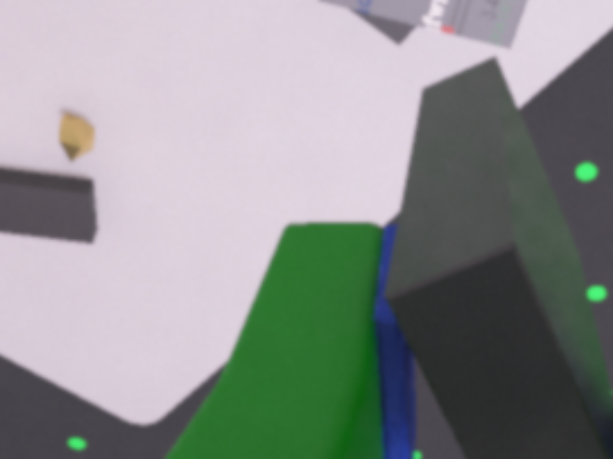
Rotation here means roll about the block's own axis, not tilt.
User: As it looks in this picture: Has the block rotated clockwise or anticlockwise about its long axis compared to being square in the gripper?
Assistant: anticlockwise
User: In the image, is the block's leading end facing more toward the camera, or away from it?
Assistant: away
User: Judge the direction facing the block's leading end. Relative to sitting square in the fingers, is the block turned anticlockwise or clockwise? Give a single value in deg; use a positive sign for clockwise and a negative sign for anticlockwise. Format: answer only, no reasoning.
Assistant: +23.4
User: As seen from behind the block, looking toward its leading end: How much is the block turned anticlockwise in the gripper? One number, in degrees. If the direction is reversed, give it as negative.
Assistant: +23.4
